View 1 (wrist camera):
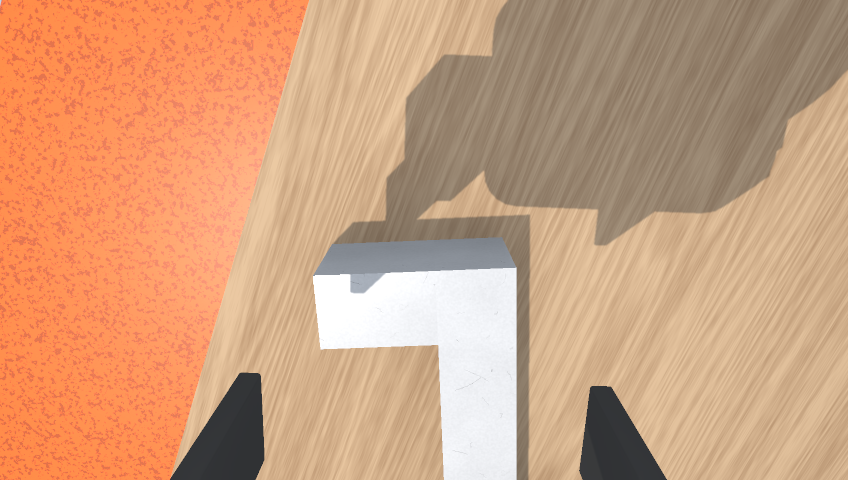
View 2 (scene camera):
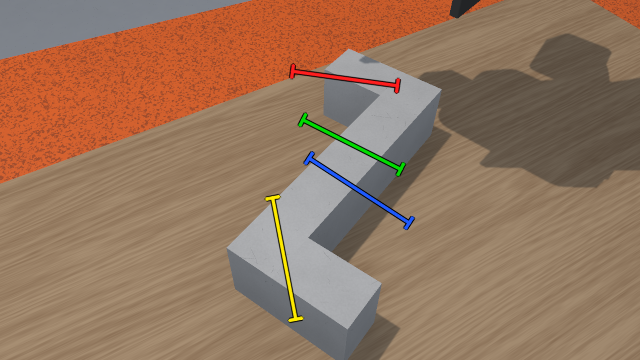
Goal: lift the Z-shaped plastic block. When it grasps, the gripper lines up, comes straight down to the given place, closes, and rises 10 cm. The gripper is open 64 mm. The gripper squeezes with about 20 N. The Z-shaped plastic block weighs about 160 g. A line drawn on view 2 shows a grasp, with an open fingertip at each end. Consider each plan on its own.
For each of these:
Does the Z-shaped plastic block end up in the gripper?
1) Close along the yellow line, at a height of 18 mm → No.
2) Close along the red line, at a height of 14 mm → No.
